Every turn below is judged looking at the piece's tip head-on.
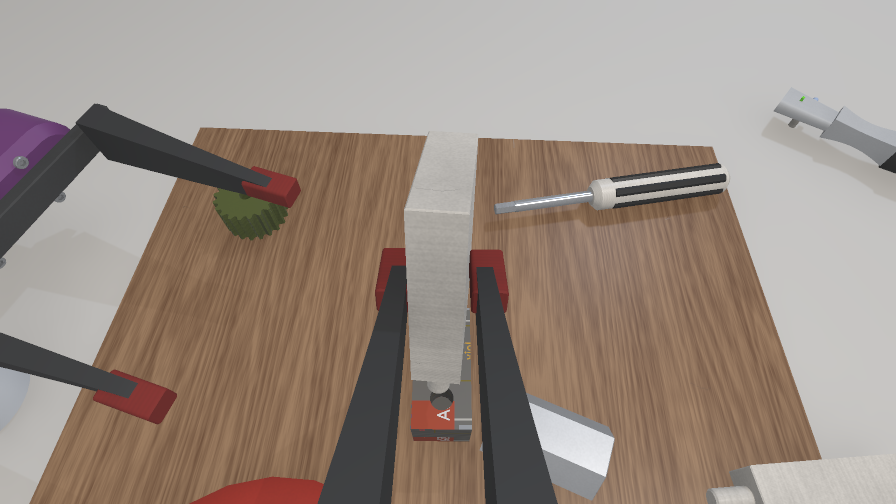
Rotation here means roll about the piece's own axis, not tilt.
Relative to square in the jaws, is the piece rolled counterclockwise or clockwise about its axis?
Counterclockwise
